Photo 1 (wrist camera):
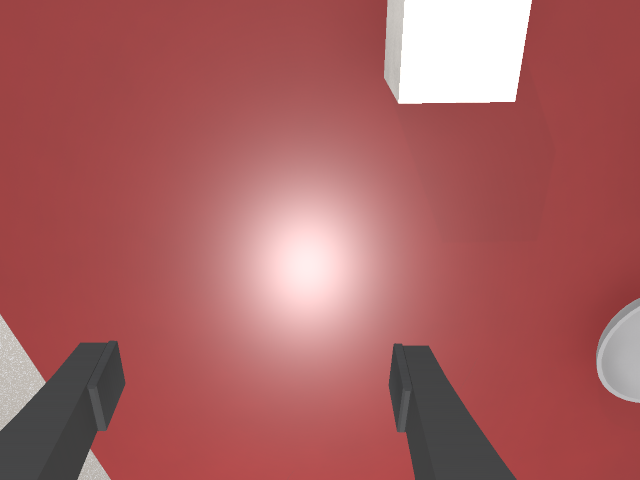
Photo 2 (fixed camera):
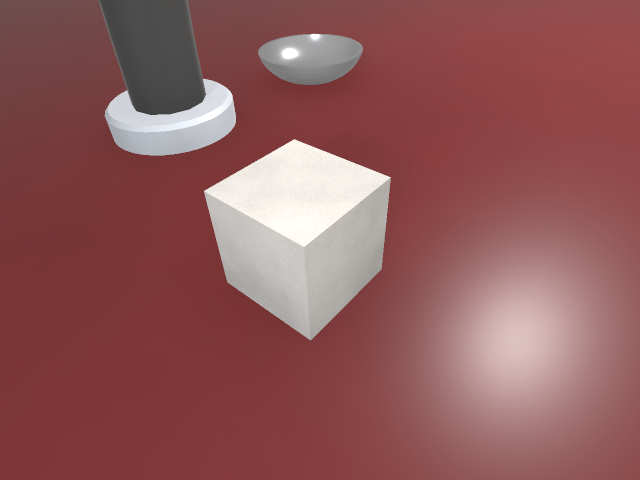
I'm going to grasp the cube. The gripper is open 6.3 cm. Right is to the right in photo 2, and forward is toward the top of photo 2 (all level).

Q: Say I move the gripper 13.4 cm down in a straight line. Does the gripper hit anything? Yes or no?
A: No
